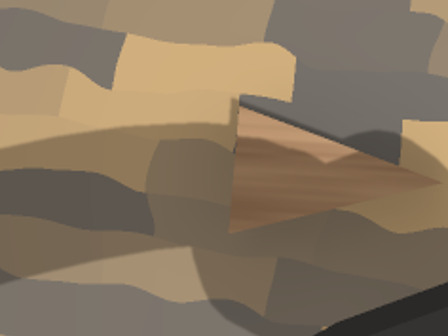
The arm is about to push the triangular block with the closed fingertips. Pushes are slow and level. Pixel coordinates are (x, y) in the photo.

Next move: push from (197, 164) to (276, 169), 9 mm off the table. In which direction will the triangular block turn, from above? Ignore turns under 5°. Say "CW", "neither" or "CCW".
neither

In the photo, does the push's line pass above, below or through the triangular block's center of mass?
Through it

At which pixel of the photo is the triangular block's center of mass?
(307, 173)

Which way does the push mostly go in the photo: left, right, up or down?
right
